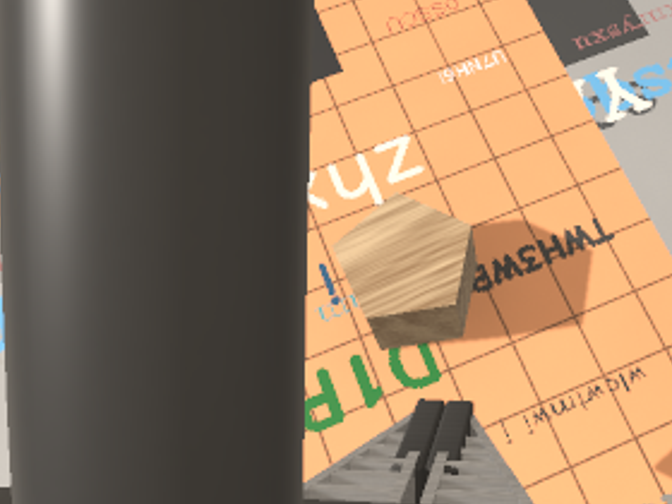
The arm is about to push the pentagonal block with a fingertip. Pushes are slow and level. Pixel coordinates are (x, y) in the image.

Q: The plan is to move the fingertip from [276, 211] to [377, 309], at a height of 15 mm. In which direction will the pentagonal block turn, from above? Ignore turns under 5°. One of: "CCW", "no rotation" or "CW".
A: CCW
